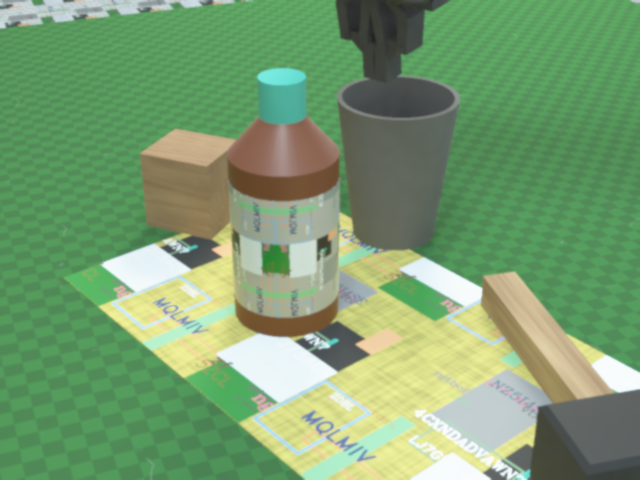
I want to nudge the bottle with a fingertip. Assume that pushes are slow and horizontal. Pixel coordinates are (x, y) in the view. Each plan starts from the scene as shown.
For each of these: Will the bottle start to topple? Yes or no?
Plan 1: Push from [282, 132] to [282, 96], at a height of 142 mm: Yes
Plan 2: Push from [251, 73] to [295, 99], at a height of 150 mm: Yes
